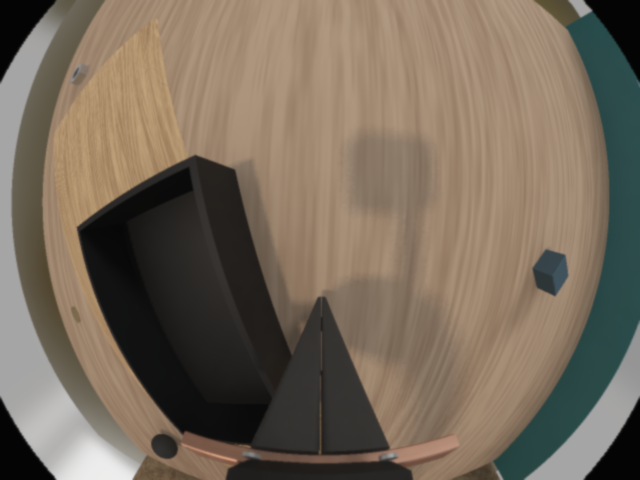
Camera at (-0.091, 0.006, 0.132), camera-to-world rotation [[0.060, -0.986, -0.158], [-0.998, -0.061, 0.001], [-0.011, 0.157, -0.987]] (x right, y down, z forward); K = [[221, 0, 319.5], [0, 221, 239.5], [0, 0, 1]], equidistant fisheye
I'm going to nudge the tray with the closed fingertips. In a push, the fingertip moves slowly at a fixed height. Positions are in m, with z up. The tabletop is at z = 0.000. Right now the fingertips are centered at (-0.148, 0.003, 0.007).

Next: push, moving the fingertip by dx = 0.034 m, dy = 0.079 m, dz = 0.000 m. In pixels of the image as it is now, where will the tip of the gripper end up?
(200, 236)

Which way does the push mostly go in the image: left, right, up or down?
left

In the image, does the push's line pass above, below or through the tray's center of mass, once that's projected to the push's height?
Above it

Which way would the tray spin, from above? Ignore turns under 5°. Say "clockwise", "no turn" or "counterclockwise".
counterclockwise
